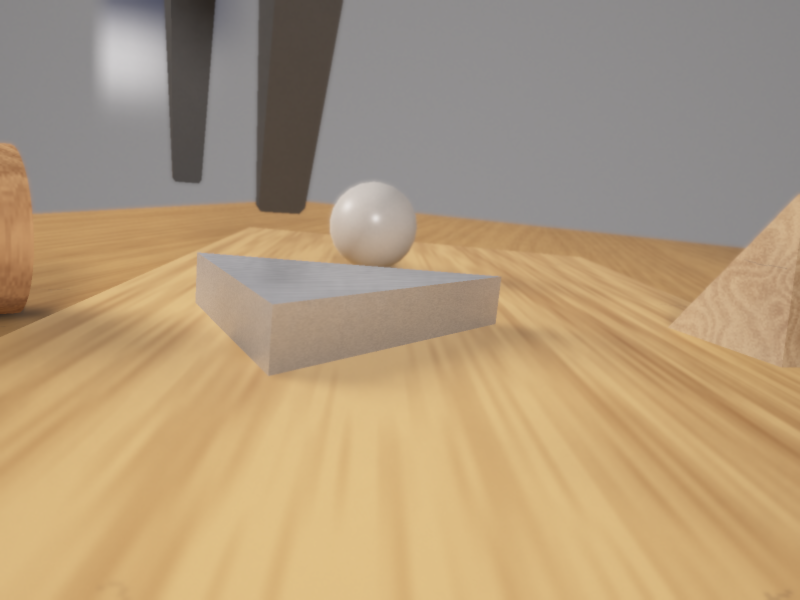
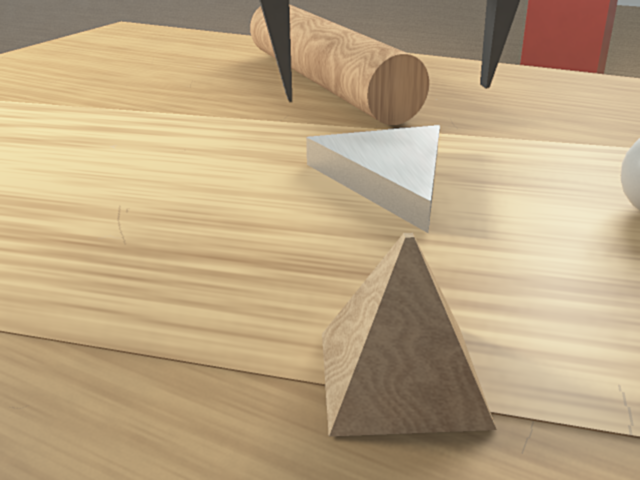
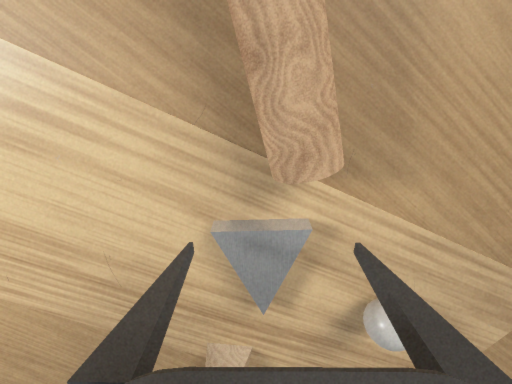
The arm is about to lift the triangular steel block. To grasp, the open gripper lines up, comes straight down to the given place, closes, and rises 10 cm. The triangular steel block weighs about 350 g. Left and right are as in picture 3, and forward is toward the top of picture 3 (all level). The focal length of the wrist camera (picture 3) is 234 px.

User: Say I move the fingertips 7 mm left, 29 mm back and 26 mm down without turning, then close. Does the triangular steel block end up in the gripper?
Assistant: Yes

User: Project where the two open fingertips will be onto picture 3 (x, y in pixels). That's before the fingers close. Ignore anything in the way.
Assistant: (197, 255) and (325, 255)

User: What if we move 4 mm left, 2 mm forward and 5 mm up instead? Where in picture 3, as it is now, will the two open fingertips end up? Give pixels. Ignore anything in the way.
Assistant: (184, 248) and (351, 248)

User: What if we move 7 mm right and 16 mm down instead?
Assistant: (209, 232) and (355, 232)

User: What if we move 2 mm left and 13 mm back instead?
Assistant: (192, 263) and (347, 263)
